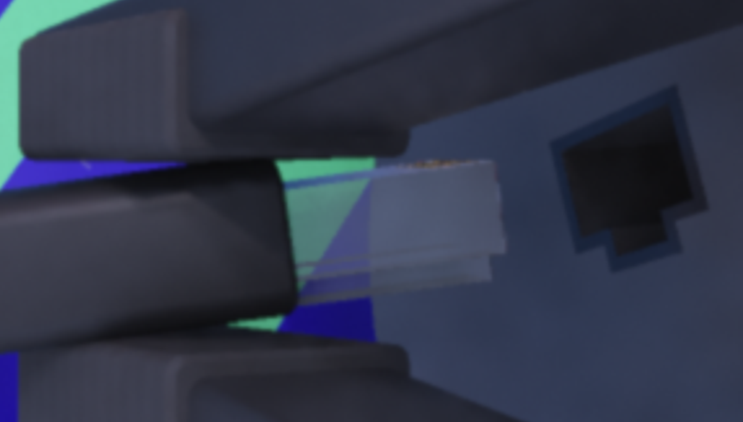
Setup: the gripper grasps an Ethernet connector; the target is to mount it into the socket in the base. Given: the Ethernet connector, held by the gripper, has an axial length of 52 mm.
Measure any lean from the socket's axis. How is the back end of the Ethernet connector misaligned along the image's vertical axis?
Tilted down
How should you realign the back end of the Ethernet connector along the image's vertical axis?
Tilt it up
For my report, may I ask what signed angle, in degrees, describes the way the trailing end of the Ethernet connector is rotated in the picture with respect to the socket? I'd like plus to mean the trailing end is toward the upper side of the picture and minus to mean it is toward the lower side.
-4°
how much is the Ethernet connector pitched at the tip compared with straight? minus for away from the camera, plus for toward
+14°
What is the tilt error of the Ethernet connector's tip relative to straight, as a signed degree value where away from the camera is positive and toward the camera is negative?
-14°
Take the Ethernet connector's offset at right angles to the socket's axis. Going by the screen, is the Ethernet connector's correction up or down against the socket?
The correction is up on the screen.
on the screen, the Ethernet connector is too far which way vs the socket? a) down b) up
a
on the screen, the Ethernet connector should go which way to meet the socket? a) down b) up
b
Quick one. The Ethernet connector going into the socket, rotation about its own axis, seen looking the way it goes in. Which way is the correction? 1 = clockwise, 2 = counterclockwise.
2
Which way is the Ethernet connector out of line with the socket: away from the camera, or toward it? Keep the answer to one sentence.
It is out of line away from the camera.
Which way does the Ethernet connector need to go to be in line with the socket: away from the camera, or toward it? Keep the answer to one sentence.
It needs to go toward the camera.
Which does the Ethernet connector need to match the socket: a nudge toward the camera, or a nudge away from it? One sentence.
It needs a nudge toward the camera.
